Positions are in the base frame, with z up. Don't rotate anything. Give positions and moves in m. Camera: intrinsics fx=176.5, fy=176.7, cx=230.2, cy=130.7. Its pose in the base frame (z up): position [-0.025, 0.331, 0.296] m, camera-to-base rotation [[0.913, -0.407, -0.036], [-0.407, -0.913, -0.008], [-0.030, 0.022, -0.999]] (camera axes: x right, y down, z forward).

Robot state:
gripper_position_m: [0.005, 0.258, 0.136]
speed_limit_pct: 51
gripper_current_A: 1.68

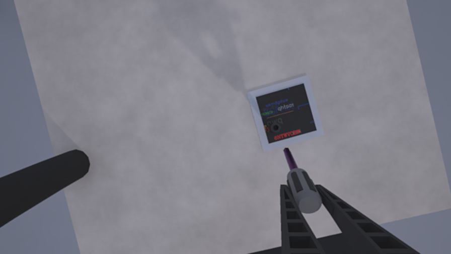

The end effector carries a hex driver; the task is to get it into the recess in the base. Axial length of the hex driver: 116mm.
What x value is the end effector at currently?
0.005
